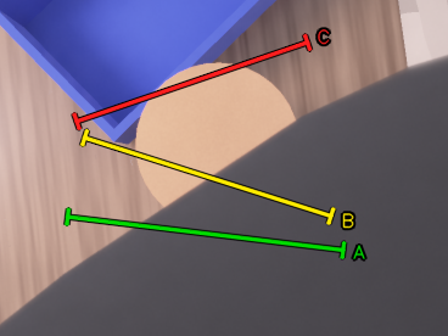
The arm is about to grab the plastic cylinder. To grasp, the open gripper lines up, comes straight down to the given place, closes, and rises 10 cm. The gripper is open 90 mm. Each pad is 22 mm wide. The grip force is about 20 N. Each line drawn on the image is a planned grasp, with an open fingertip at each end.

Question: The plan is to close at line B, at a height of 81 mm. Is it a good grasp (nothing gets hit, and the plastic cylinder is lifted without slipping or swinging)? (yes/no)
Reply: yes
